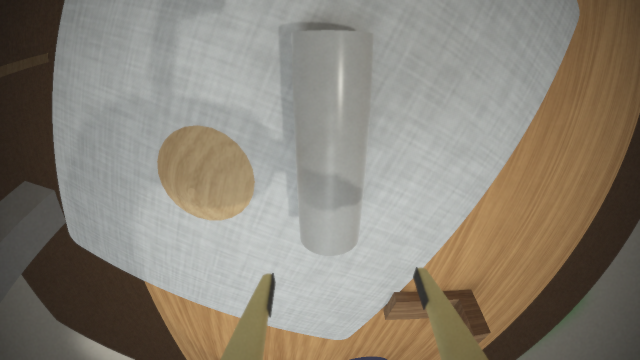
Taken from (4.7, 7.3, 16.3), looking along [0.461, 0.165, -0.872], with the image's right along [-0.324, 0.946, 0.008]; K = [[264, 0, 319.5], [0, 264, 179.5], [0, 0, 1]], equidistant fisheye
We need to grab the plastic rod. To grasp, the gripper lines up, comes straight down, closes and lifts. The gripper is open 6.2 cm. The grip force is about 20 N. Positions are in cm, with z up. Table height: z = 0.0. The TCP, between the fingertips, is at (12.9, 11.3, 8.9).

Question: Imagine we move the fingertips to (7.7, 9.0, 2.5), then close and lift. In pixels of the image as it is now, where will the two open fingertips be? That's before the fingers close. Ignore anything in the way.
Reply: (273, 108) and (387, 107)

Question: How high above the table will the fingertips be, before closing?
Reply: 2.5 cm

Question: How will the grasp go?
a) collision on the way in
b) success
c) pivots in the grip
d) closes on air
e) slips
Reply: b

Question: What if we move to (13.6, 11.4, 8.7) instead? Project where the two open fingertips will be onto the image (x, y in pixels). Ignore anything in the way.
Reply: (273, 285) and (406, 280)

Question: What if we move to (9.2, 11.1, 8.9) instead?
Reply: (293, 214) and (457, 207)

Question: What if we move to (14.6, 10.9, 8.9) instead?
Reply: (259, 296) and (388, 293)

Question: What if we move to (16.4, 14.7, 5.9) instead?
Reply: (320, 286) and (415, 280)

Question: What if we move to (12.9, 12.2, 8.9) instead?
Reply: (295, 282) and (430, 274)

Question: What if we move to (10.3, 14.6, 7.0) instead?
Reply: (362, 227) and (477, 219)

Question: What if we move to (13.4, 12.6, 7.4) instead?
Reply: (302, 267) and (421, 260)

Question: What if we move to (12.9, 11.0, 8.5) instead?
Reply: (270, 269) and (407, 264)
